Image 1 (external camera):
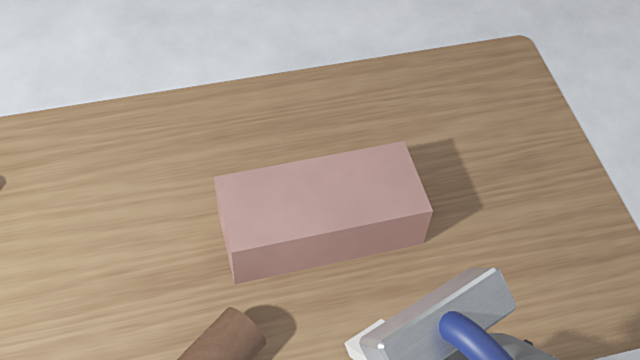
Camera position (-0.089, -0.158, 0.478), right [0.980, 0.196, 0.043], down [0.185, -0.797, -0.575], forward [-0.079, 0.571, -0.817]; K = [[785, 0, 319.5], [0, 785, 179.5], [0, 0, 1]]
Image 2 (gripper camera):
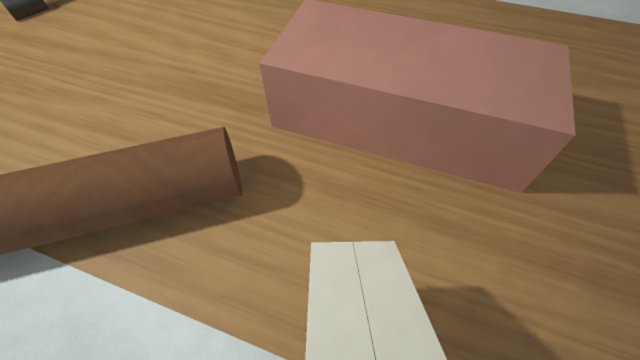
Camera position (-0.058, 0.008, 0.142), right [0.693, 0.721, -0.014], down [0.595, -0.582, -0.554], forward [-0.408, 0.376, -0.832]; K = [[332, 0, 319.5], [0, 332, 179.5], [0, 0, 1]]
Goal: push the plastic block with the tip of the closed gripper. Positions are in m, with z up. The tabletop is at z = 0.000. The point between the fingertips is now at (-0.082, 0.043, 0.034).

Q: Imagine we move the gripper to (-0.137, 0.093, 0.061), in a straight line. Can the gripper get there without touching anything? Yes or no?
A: Yes
